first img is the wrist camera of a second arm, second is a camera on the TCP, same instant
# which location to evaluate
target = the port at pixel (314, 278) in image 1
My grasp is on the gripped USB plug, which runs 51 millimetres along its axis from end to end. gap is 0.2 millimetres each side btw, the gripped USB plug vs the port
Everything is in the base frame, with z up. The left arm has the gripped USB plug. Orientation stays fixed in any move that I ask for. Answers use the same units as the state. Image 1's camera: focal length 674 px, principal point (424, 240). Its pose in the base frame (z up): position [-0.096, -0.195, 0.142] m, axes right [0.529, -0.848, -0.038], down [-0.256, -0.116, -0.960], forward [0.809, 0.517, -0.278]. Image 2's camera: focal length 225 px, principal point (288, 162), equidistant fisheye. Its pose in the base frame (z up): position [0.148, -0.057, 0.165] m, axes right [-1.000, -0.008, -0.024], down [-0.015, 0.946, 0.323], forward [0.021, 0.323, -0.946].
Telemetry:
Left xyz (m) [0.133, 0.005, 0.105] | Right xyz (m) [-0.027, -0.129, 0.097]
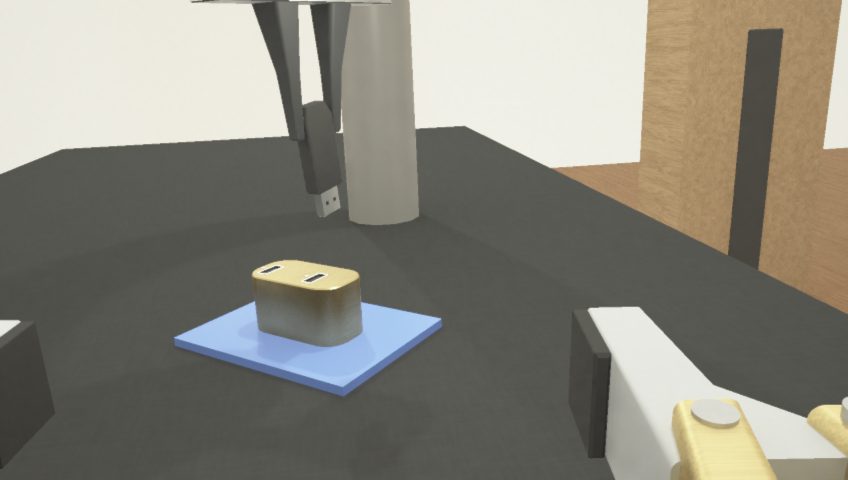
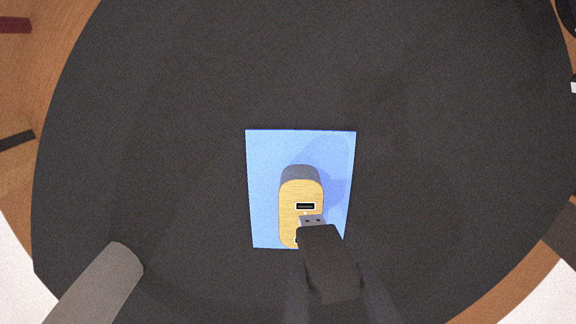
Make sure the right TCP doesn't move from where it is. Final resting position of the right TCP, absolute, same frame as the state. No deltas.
[-0.027, -0.129, 0.097]
